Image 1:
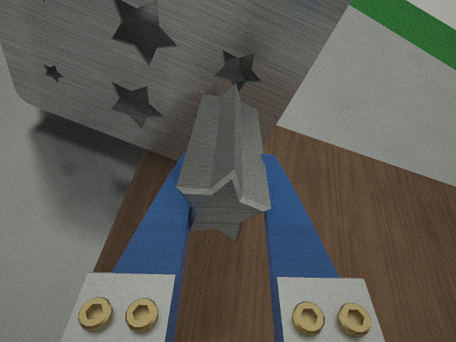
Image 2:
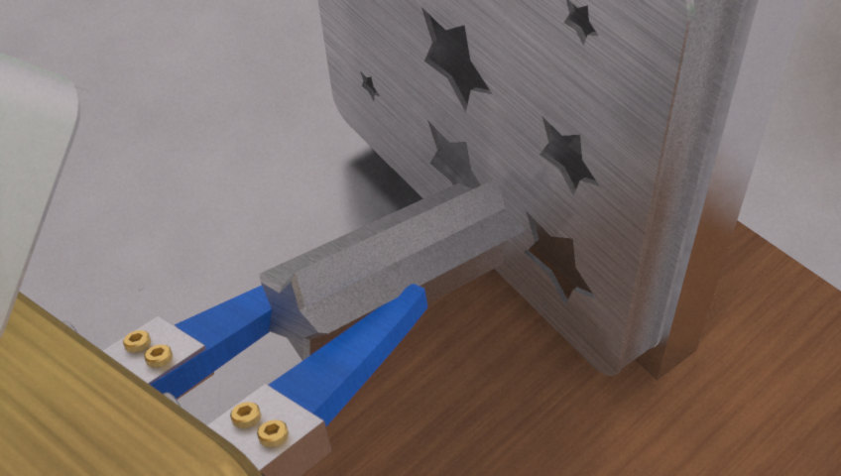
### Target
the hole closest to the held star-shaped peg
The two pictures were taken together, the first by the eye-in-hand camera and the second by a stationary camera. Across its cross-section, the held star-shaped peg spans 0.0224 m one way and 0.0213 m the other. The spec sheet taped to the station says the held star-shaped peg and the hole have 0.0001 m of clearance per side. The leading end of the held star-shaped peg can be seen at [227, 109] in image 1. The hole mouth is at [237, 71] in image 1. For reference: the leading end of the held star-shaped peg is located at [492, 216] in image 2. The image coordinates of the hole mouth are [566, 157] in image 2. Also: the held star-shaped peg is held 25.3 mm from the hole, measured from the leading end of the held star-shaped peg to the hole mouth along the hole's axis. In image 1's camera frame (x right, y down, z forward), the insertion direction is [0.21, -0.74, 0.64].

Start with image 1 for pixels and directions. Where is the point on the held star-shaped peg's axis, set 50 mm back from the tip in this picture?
[222, 181]
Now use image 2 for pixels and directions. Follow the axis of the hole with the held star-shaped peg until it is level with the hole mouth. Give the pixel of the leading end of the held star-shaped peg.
[570, 166]
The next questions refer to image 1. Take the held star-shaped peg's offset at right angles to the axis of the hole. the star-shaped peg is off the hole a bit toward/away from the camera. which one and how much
away, 2 mm
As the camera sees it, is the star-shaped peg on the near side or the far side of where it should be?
the far side
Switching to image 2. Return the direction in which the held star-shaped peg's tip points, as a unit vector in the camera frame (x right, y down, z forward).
[0.71, -0.34, 0.61]
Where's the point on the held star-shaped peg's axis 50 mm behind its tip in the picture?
[333, 295]
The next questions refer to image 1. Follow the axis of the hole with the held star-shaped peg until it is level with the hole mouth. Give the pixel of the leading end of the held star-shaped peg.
[239, 76]
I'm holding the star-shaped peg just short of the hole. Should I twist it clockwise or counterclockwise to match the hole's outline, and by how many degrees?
Clockwise, 22.8 degrees.
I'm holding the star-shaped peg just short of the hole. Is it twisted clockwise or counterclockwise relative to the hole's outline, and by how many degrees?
Counterclockwise, 22.8 degrees.
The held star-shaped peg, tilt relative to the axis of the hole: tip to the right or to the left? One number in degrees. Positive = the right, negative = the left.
-5.8
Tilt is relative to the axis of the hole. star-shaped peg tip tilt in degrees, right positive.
-5.8
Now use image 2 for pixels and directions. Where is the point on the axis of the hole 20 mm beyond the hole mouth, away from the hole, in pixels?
[504, 196]
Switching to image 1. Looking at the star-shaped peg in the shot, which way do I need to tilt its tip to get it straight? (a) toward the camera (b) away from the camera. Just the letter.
a
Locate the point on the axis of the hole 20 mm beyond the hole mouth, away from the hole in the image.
[228, 97]
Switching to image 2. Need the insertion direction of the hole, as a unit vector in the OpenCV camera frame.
[0.80, -0.50, 0.34]
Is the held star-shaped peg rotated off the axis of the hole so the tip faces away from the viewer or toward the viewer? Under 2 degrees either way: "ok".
Away
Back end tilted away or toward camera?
toward
